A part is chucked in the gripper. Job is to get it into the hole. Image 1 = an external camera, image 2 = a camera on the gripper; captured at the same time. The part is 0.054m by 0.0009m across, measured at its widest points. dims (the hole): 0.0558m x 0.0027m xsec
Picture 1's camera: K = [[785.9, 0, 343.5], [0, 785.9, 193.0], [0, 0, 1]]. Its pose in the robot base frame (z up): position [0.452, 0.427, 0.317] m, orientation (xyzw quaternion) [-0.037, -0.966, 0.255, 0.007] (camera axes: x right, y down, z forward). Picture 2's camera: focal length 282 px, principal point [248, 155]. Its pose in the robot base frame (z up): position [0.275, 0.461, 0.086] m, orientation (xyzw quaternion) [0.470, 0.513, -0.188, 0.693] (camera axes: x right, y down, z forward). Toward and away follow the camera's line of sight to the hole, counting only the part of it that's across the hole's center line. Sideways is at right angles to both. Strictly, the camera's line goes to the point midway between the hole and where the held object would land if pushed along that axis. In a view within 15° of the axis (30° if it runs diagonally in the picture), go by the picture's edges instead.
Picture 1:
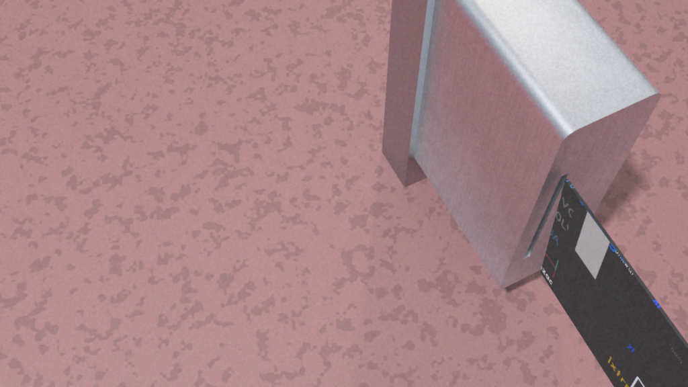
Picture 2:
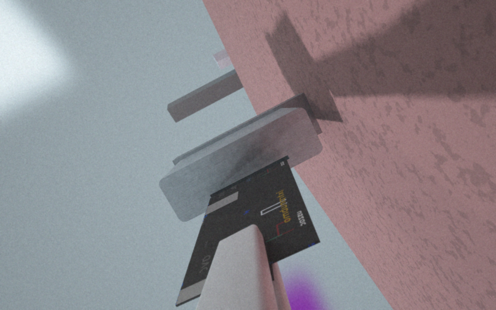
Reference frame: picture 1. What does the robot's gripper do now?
Swing the part's tail end 8° to the far side, pivoting on its leading end. Shift the part 0.14 cm to the far side. Then slide it straight in.
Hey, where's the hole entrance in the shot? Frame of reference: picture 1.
[543, 220]
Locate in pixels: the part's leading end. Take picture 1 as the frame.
[552, 229]
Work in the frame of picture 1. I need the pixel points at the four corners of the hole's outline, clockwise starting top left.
[561, 176], [568, 172], [529, 256], [523, 259]
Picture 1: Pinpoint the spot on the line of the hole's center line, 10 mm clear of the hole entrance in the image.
[562, 245]
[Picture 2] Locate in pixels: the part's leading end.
[247, 179]
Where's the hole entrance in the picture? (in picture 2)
[249, 176]
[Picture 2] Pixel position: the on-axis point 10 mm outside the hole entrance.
[250, 180]
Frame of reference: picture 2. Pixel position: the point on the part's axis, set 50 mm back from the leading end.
[246, 220]
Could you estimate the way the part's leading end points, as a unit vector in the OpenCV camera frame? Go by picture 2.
[0.01, -0.28, 0.96]
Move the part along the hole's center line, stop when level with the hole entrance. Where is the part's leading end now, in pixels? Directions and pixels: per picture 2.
[247, 178]
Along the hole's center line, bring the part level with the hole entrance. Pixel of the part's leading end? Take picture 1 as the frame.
[544, 218]
